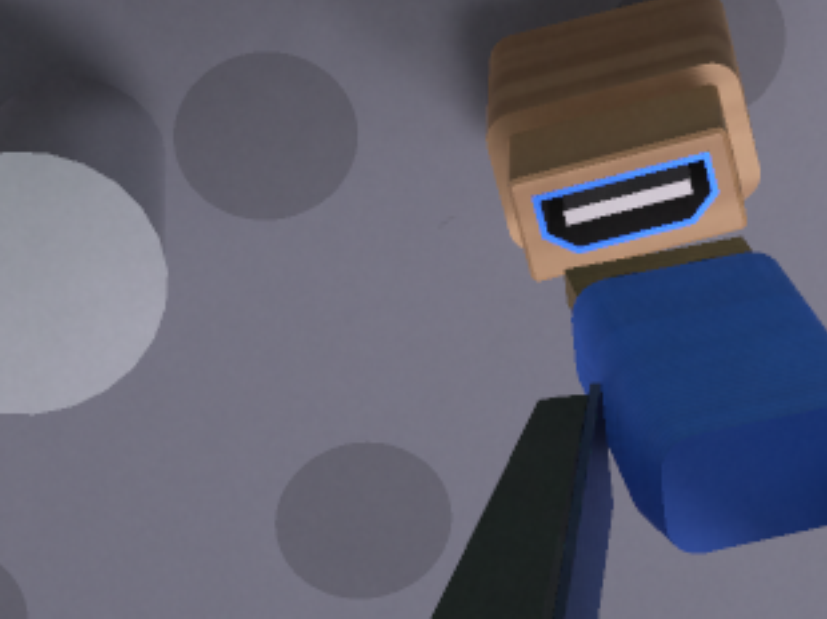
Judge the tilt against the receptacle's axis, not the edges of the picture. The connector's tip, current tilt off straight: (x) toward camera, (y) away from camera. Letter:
y
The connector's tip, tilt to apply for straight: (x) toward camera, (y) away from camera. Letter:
x
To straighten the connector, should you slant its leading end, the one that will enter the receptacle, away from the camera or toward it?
toward
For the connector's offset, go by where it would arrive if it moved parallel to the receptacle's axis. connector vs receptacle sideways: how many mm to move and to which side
1.7 mm, left
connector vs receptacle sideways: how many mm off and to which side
1.7 mm, right
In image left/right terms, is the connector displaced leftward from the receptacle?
No
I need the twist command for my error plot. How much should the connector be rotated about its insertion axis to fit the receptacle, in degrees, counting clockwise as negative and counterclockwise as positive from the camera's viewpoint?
8.4°
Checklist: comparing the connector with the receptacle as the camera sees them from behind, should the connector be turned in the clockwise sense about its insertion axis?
No
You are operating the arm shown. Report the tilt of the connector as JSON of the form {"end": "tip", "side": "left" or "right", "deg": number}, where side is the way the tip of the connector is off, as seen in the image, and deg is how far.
{"end": "tip", "side": "left", "deg": 9.3}
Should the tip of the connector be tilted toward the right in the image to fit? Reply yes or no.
yes
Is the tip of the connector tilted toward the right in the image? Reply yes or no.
no
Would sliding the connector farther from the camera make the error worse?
No
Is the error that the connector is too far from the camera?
No
